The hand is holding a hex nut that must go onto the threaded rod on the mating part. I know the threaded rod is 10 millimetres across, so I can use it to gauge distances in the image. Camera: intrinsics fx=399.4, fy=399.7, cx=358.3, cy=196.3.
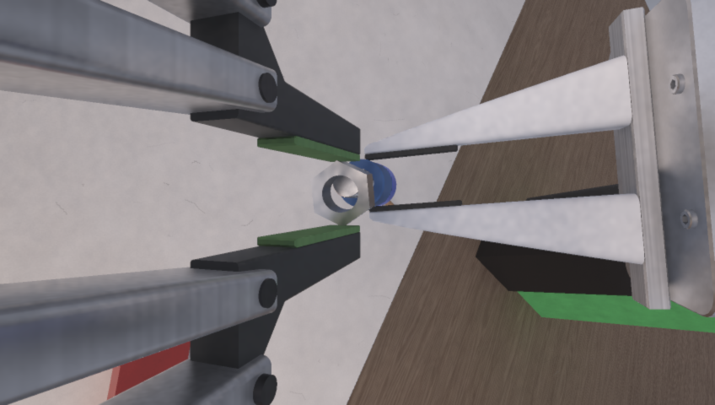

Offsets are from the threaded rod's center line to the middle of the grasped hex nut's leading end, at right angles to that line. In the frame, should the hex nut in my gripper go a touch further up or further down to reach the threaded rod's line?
up
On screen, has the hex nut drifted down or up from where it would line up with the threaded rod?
Down
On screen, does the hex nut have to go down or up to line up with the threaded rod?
Up
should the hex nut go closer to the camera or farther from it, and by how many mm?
farther from the camera, 0.7 mm
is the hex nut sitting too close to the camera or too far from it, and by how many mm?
too close to the camera, 0.7 mm
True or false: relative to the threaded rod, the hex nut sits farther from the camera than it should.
False
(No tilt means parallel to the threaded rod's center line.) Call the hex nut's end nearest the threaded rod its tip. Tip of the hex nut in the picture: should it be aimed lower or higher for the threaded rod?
lower
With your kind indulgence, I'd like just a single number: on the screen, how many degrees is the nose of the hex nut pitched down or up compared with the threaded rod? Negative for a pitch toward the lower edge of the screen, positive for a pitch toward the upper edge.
+4°
